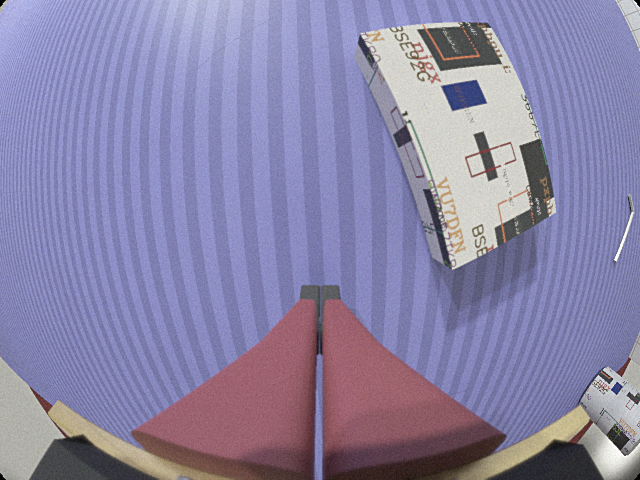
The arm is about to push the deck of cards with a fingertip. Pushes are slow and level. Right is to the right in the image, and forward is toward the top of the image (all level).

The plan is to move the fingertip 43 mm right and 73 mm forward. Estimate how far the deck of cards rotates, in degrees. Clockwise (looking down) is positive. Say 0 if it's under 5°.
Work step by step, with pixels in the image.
The push goes from (320, 296) to (432, 111).
In the image, it goes mostly up.
The center of mass is at (472, 129).
The push's line passes left of the center of mass.
Pushing up, left of the center of mass, turns it clockwise.
Answer: 21
